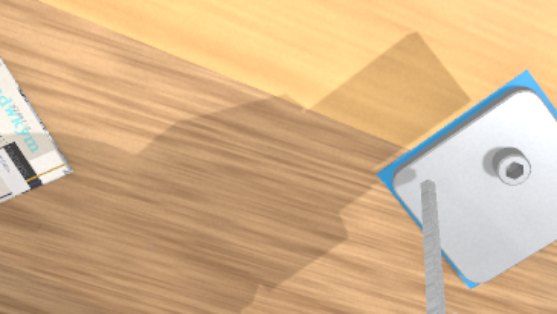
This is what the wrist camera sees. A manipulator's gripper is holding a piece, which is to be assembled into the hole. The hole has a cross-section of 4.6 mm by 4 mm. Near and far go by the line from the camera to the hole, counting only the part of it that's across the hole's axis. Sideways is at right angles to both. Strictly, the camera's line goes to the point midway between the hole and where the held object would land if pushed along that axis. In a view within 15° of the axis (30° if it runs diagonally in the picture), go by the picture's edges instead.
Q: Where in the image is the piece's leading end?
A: [428, 185]

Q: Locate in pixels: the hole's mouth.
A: [514, 170]

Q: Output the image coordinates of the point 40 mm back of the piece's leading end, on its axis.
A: [436, 310]

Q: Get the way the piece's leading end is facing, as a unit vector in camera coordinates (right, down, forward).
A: [0.16, -0.51, 0.85]

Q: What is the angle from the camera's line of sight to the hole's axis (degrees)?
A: 26°

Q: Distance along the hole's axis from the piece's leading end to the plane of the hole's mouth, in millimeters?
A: 1.8 mm

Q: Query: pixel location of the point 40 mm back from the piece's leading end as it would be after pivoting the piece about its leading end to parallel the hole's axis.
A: [457, 273]

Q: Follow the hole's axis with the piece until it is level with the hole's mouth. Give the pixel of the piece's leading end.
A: [427, 182]

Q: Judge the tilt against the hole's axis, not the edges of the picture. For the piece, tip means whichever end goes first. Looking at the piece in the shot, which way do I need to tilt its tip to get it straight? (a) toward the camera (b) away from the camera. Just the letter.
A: b

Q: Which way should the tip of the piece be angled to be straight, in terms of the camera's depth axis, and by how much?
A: Away from the camera, 9°

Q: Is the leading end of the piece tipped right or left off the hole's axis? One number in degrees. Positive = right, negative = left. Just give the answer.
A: 10

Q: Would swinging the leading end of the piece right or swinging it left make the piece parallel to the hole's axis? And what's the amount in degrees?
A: left, 10°

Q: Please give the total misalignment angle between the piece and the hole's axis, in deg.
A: 13°
